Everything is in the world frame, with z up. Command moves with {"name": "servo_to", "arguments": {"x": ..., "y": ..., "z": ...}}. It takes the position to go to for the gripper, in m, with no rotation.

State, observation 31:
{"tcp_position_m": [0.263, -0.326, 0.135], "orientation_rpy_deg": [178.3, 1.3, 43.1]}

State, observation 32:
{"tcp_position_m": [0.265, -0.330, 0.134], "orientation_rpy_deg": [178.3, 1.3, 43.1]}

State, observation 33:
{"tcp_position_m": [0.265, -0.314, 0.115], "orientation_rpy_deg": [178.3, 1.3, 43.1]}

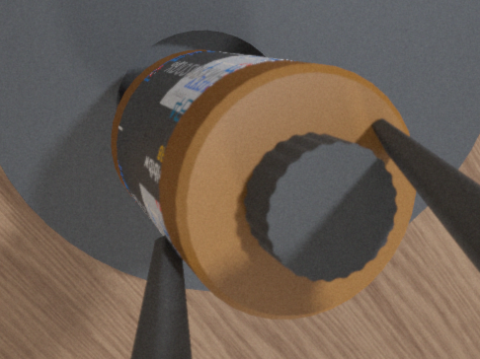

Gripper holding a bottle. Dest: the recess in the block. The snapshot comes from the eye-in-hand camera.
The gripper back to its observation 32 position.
{"name": "servo_to", "arguments": {"x": 0.265, "y": -0.330, "z": 0.134}}
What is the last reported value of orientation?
[178.3, 1.3, 43.1]
